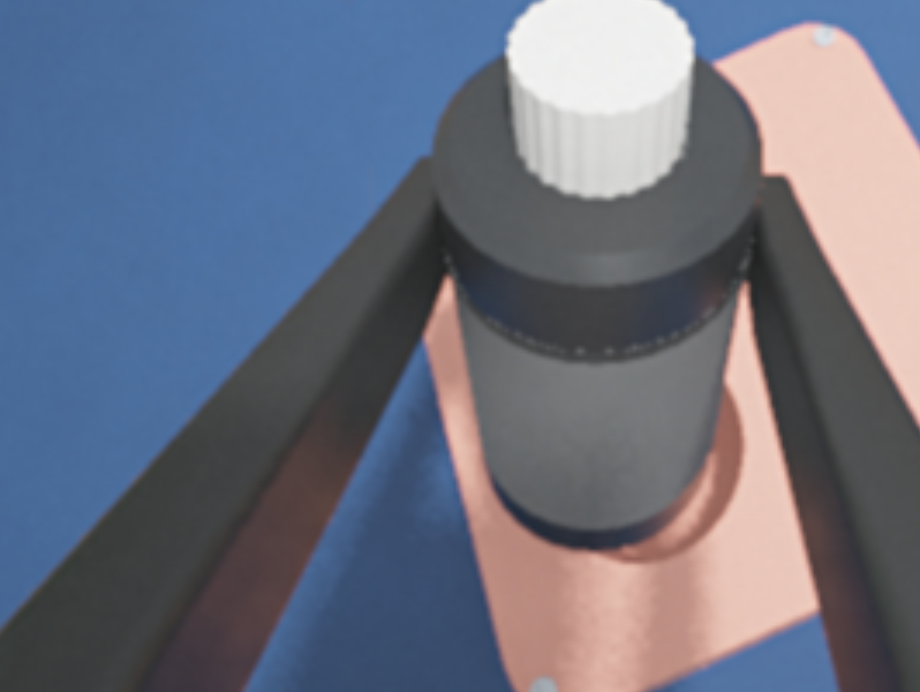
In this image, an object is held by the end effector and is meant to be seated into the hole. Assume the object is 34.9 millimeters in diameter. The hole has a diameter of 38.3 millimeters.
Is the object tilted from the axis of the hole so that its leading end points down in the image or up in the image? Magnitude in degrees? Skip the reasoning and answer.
down, 22°
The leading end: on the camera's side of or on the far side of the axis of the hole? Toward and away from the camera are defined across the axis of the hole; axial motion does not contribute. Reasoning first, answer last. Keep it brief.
Leading end at [598, 437], hole at [640, 445]
Gap along the axis ≈ 31.0 mm
Pushed straight in, it lands at [648, 460]
Its miss has a component of 12.9 px towards the camera
Scale that way ≈ 5.37 px/mm
Offset = 12.9 / 5.37 = 2.4 mm
So: camera's side
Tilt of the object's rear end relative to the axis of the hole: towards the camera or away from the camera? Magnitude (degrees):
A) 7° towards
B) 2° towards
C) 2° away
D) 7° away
A
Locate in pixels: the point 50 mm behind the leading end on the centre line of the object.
[599, 247]
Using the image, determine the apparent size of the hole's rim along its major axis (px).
227 px
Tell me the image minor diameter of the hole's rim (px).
203 px
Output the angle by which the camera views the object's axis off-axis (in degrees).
25°
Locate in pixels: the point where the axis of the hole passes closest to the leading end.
[590, 420]
